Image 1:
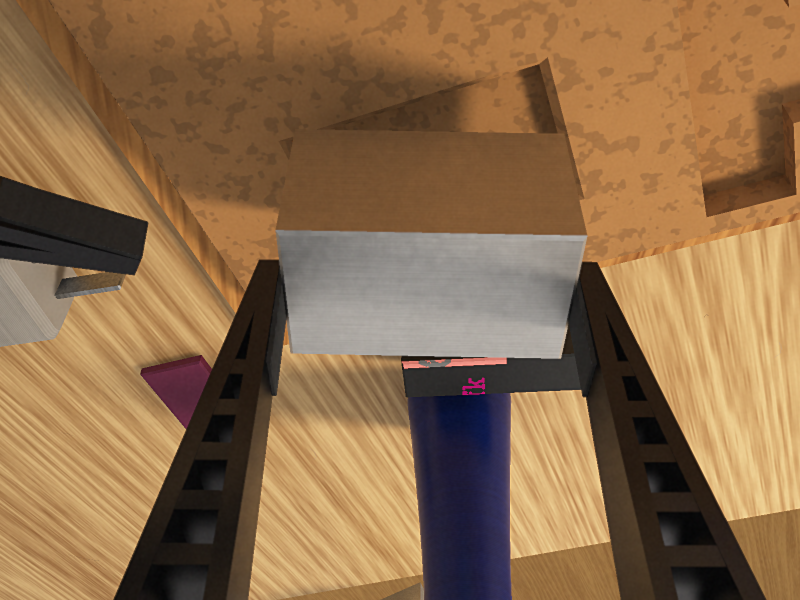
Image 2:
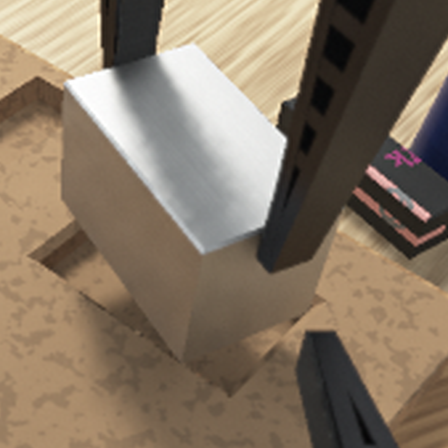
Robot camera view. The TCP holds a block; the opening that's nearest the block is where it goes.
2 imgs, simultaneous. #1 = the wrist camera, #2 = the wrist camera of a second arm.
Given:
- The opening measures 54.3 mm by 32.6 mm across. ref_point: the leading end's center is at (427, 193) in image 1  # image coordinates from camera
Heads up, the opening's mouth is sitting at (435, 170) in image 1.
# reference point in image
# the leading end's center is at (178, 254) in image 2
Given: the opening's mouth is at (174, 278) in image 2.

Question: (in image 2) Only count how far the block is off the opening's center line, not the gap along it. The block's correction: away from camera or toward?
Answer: Away from the camera.
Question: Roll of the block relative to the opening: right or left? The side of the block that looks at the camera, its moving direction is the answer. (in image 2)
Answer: Left
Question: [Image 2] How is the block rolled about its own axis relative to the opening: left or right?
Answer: Left
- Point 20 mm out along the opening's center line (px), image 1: (436, 228)
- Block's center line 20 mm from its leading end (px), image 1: (427, 256)
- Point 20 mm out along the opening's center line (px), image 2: (185, 213)
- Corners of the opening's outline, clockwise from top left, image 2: (38, 256), (129, 186), (315, 301), (228, 387)
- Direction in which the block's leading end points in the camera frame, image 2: [-0.02, 0.60, 0.80]
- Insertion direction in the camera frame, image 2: [-0.02, 0.60, 0.80]
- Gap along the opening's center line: 10.2 mm
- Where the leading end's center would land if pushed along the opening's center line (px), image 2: (173, 286)
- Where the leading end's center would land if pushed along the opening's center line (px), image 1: (426, 164)
